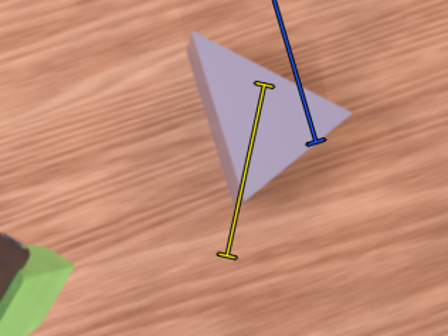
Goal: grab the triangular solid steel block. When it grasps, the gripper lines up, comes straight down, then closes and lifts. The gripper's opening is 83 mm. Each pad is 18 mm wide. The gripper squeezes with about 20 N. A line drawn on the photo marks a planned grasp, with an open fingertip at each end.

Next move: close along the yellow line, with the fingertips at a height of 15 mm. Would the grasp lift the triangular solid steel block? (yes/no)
no
